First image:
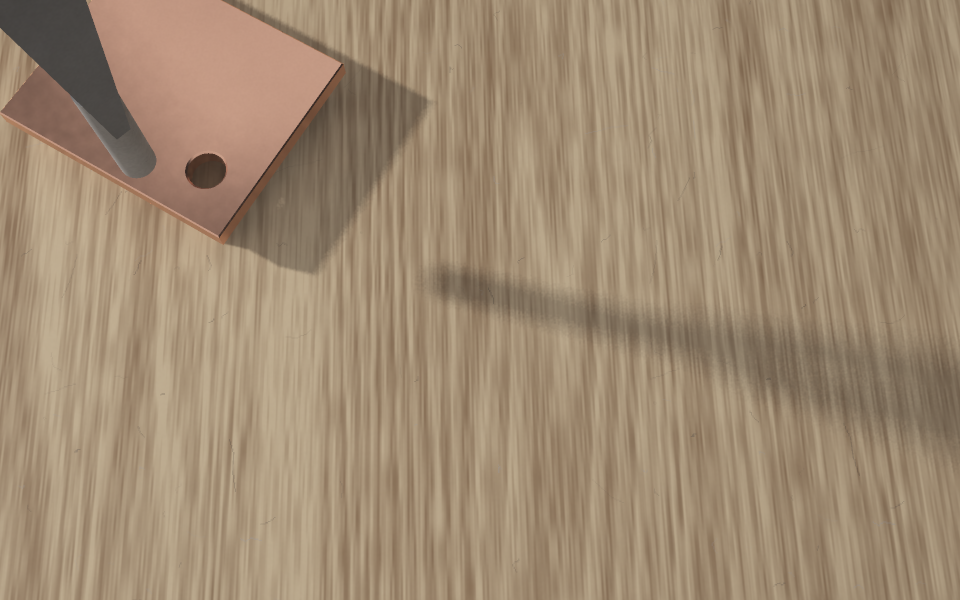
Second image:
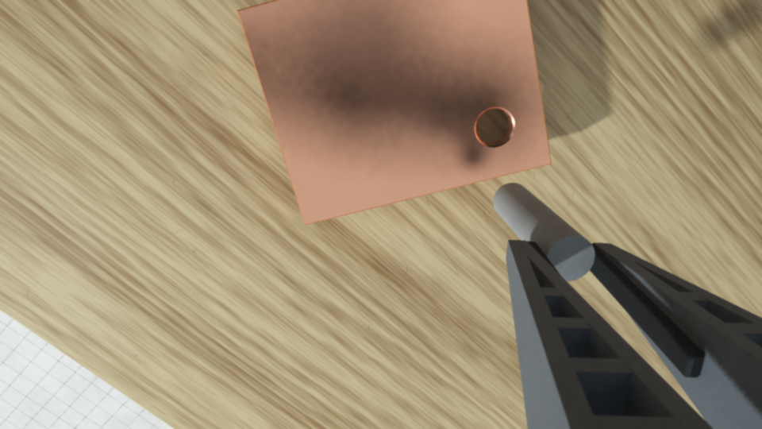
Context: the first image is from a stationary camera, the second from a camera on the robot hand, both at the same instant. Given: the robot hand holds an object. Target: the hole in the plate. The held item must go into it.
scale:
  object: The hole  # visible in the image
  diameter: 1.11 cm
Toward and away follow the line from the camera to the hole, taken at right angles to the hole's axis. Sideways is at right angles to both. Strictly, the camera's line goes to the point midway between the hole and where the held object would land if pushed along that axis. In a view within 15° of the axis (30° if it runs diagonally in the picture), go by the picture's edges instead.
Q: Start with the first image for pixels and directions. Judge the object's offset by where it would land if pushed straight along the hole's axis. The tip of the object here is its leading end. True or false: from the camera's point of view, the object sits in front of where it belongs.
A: True
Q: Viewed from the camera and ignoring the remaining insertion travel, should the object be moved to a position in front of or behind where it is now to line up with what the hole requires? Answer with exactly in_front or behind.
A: behind
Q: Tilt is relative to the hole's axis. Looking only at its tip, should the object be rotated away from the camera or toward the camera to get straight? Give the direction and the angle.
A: Toward the camera, 2°
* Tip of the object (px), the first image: (138,161)
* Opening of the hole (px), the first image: (206,169)
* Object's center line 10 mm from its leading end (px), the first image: (127,144)
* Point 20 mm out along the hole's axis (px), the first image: (188,137)
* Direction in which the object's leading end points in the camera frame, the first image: [-0.03, 0.30, 0.95]
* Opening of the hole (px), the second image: (494,127)
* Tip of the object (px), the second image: (511,200)
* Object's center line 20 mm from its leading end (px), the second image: (537,226)
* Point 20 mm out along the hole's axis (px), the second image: (512,140)
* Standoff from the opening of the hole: 26 mm
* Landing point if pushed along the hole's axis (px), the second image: (489,175)
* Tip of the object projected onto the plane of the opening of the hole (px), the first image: (165,201)
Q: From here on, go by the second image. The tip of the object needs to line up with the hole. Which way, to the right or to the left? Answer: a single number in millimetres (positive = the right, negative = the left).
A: 1
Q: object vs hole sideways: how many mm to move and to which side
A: 1 mm, right
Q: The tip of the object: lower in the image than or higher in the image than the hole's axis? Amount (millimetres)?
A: 15 mm lower
